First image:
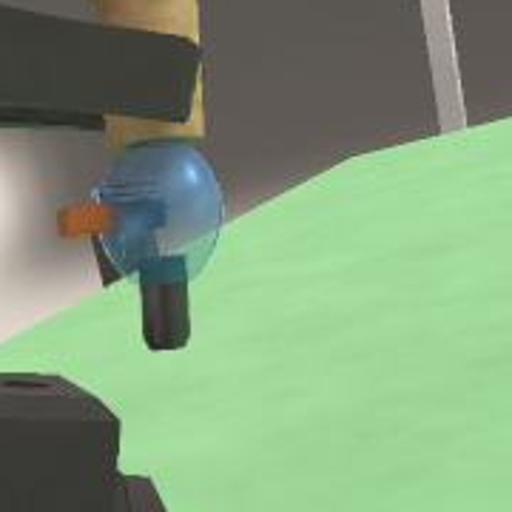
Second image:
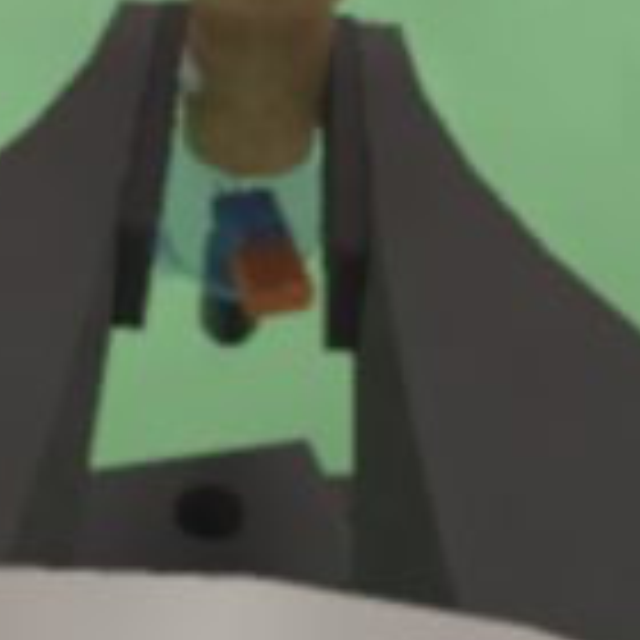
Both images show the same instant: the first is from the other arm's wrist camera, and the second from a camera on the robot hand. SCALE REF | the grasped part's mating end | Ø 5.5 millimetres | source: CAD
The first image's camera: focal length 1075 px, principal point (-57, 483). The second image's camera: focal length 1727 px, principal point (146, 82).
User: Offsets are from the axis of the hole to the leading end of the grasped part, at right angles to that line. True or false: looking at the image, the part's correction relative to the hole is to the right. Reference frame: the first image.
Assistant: False
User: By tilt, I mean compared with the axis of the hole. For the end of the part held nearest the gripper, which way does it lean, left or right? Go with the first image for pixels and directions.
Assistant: left
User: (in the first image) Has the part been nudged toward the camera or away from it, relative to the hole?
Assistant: Toward it
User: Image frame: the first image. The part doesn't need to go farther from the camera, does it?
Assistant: Yes, it does.
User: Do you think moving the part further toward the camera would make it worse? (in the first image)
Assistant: Yes
